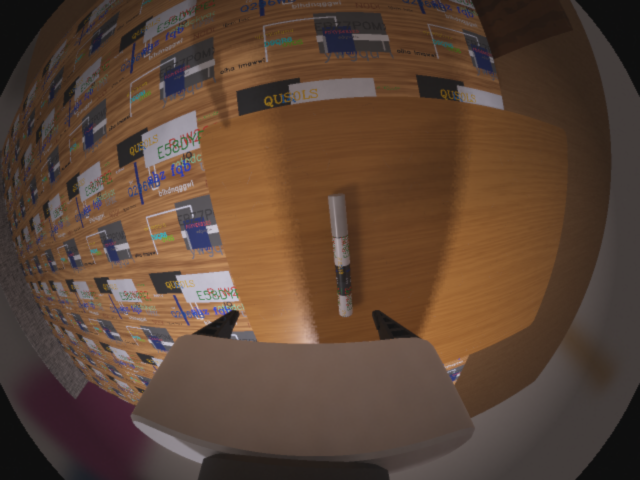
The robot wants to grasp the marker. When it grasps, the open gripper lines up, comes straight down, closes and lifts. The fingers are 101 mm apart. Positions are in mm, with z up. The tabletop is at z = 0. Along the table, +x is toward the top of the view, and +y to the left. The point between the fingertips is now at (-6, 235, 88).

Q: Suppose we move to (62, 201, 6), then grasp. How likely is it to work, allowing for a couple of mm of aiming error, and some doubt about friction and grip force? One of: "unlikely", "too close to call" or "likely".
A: likely
